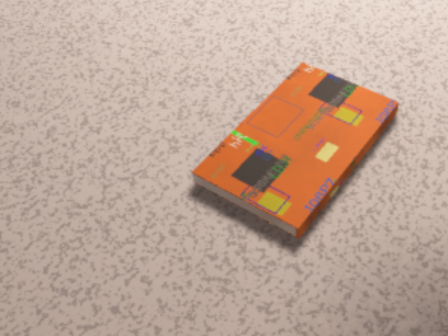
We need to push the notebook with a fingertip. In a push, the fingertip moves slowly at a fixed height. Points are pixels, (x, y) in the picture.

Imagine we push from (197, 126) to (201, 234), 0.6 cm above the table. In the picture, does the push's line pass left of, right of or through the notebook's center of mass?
Left of it

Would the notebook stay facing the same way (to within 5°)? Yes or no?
No
